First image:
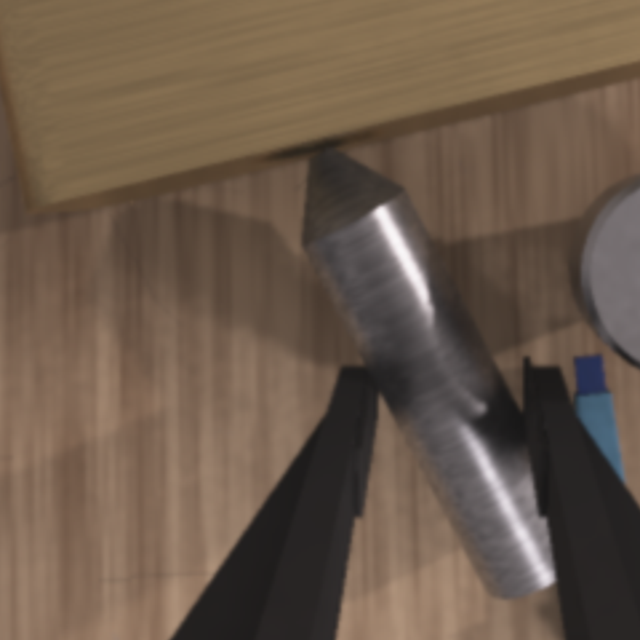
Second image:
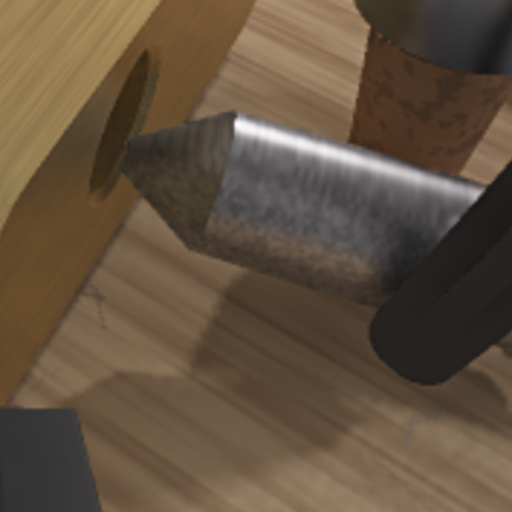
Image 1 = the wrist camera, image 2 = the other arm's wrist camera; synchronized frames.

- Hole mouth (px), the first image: [320, 146]
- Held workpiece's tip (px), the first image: [320, 153]
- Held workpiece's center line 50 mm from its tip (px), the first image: [479, 454]
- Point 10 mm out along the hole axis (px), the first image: [336, 216]
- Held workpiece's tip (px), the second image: [124, 153]
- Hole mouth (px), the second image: [125, 125]
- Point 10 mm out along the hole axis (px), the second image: [210, 157]
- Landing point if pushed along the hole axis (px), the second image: [119, 151]
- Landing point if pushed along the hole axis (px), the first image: [319, 148]
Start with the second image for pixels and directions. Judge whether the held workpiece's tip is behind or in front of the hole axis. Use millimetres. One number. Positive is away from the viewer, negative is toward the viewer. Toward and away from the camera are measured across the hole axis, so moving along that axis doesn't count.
+2
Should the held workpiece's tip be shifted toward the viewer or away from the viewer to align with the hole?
Toward
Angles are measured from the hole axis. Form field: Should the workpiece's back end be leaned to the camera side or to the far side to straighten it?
The back end should be leaned 15.0° to the camera side.
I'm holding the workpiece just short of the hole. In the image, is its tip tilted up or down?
Down
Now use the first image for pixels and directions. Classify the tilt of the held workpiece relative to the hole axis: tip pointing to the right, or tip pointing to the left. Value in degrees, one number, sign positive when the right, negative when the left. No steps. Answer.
-14.5
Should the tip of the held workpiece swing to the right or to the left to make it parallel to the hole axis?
Right
